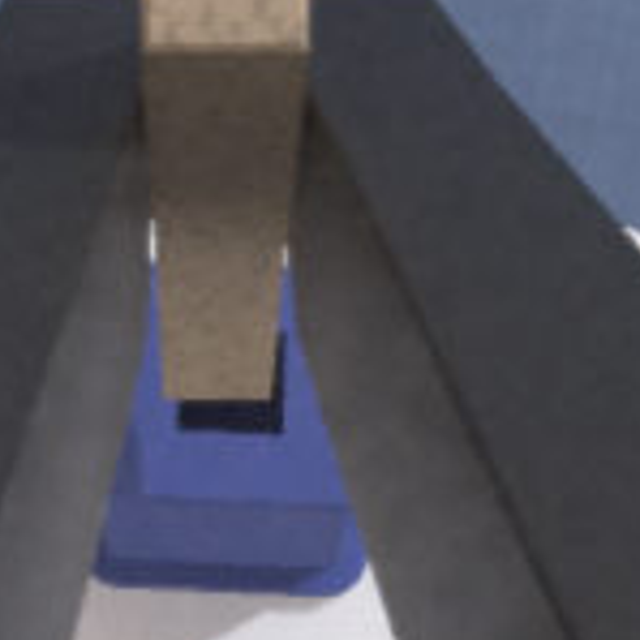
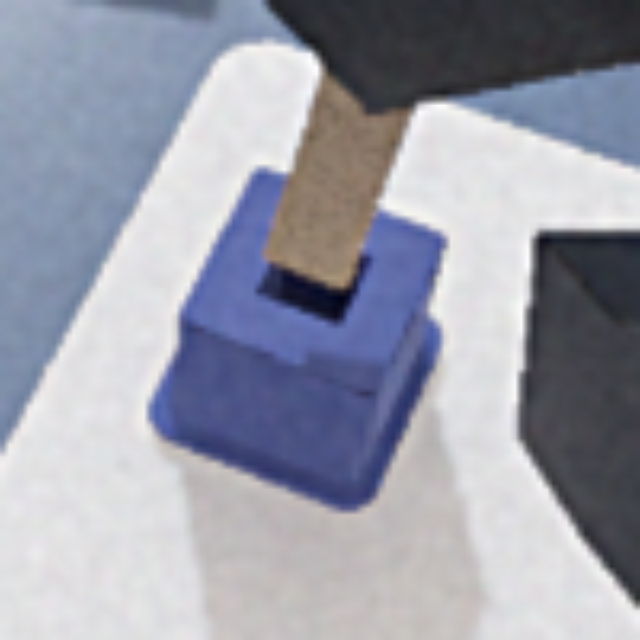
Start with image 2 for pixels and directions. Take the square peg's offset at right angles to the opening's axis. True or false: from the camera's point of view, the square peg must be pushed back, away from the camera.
True

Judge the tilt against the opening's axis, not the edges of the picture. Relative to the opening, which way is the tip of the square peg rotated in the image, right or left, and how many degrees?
Left, 5 degrees
